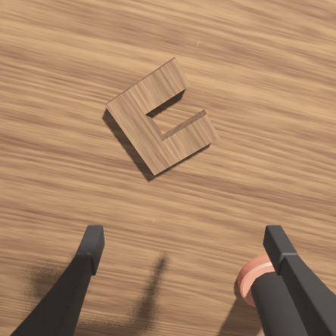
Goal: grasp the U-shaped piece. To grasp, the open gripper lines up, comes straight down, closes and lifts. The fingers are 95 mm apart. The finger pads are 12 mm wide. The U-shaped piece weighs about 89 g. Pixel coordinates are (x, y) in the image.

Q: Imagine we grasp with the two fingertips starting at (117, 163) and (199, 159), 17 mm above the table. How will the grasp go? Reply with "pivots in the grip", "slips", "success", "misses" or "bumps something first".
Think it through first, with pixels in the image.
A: Way in: clear.
The fingers overlap it by 8 mm from their tips.
They meet a corner or a slope.
That's too steep for friction to hold.
Answer: slips
